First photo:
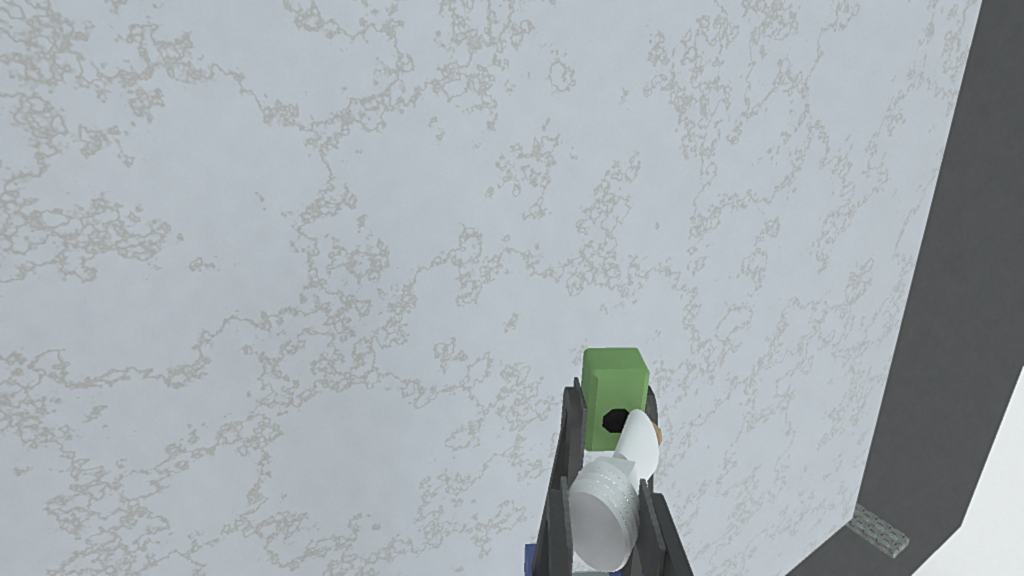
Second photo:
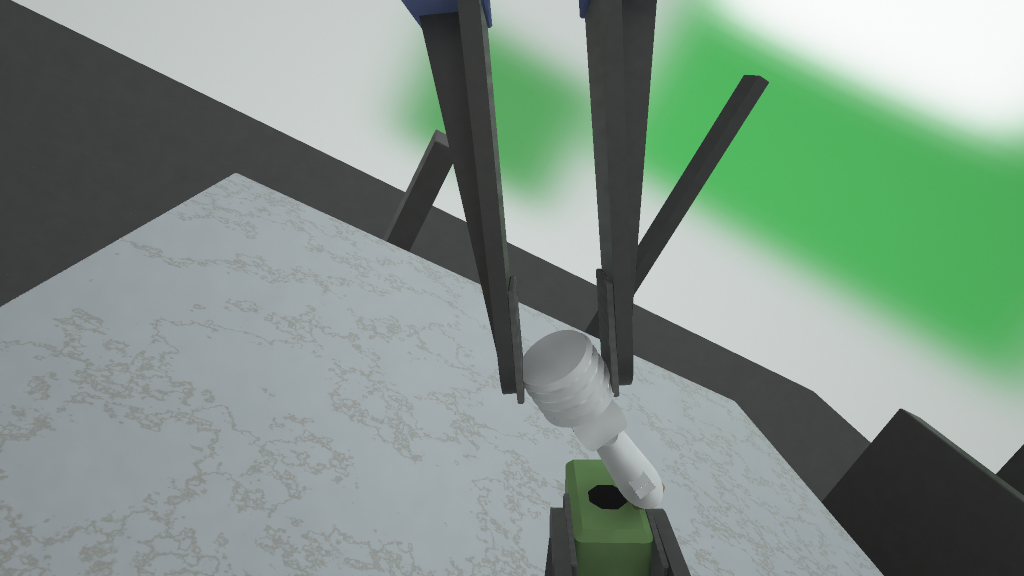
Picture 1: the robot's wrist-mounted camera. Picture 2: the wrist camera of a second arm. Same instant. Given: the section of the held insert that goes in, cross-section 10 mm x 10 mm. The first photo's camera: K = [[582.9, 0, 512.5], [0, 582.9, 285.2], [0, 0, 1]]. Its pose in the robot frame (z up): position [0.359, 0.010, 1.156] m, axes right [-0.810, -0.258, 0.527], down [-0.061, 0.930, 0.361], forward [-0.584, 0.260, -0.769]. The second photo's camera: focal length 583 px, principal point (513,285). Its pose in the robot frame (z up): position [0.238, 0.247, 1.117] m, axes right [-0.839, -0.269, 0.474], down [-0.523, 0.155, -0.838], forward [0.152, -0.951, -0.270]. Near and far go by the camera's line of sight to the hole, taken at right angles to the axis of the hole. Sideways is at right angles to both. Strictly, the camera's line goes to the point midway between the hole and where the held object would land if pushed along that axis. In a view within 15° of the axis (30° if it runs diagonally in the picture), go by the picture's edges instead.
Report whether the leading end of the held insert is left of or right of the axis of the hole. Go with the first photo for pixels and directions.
right
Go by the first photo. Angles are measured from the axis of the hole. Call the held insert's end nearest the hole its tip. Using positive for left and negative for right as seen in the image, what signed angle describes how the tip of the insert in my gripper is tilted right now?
-31°
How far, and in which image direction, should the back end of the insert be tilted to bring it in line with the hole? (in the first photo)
31° to the right
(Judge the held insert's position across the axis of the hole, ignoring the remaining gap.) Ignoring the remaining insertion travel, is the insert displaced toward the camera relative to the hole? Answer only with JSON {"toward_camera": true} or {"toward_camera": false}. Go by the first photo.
{"toward_camera": false}
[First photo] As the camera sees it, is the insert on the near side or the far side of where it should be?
the far side
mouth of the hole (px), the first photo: (617,420)
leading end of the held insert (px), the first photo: (647,432)
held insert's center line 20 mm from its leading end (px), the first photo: (628,468)
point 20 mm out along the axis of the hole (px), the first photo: (631,461)
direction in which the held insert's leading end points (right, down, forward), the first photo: [0.49, -0.38, 0.78]
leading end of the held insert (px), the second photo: (647,494)
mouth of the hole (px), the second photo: (607,496)
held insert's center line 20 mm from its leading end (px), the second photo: (610,440)
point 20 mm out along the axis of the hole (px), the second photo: (611,432)
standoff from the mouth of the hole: 2.9 mm
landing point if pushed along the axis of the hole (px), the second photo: (646,503)
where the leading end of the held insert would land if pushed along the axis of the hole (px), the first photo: (645,426)
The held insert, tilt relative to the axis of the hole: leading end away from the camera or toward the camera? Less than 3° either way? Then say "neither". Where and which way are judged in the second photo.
away
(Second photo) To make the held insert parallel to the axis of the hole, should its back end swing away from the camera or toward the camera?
away
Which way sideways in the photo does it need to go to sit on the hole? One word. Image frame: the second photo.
left
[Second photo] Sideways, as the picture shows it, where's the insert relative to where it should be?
Too far right
